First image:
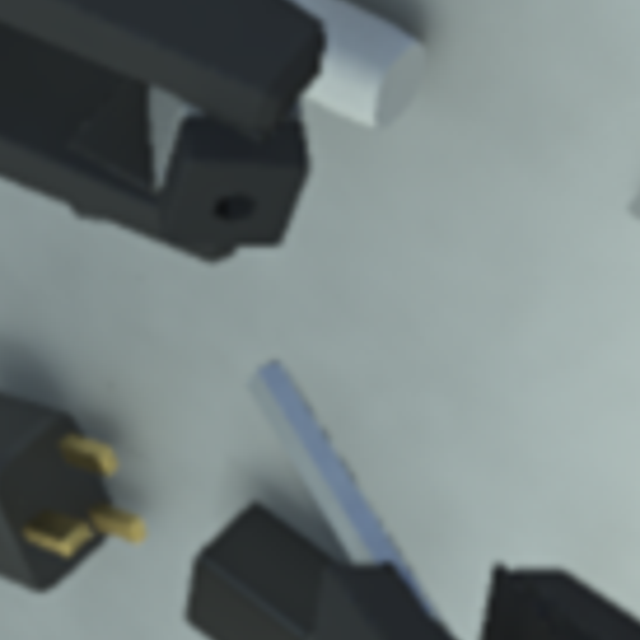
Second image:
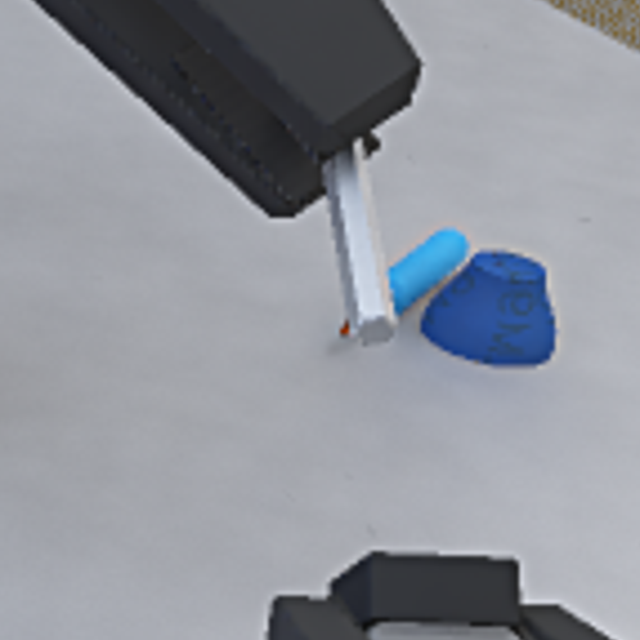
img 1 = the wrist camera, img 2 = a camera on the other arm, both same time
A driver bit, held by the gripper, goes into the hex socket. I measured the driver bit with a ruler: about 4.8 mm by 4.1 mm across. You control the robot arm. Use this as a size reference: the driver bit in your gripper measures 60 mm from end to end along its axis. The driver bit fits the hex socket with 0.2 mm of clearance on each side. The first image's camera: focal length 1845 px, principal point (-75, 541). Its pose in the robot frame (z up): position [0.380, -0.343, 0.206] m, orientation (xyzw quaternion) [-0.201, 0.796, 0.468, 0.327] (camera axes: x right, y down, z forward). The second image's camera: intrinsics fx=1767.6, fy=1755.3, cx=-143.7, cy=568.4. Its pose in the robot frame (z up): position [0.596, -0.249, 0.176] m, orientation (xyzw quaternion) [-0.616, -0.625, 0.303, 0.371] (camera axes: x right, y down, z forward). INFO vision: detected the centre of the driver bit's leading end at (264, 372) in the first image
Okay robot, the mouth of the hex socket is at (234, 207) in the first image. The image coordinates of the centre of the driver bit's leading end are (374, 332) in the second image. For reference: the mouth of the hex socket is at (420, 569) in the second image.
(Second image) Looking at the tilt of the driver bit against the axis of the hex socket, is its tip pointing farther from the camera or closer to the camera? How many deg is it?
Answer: Closer, 23 degrees
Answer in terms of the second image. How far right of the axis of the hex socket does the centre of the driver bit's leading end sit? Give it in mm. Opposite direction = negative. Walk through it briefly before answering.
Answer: Tip at (374, 332), hex socket at (420, 569)
Gap along the axis ≈ 25.2 mm
Pushed straight in, it lands at (380, 567)
Its miss has a component of 39.9 px left
Scale that way ≈ 10.39 px/mm
Offset = 39.9 / 10.39 = 3.8 mm
Final answer: -3.8
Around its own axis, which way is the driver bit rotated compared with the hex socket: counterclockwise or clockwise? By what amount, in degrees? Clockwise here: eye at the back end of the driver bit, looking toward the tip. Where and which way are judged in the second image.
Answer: Unclear from this view: probably between 26 degrees clockwise and 4 degrees counterclockwise. A closer look or another angle would help.
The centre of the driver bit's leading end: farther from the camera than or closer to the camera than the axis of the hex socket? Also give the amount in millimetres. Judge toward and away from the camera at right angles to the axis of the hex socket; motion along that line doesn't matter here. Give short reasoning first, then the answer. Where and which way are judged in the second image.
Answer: The second image: tip at (374, 332), hex socket at (420, 569)
The first image: tip at (264, 372), hex socket at (234, 207)
Let g be the gap along the axis, d the offset away from the second image's camera, and s the offset to the right in the second image
s ≈ -3.8 mm
In the second image it looks 24.9 mm out along the axis: 0.97 g - 0.22 d = 24.9
In the first image it looks 1.0 mm across the axis (right is positive): 0.82 d - 0.58 s = 1.0
Solving: g = 25.3 mm, d = -1.5 mm
Final answer: Closer, 1.5 mm
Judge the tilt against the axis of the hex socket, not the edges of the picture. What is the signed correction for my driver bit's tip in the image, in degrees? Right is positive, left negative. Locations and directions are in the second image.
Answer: -6°
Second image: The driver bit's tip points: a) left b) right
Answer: b
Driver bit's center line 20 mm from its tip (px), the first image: (361, 529)
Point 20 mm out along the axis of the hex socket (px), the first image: (251, 353)
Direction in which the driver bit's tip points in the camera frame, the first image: [-0.41, -0.82, 0.39]
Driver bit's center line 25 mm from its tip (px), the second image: (345, 174)
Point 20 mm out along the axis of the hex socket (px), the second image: (414, 382)
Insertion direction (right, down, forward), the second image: [-0.04, 0.97, -0.22]
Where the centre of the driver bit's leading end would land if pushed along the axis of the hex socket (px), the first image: (241, 184)
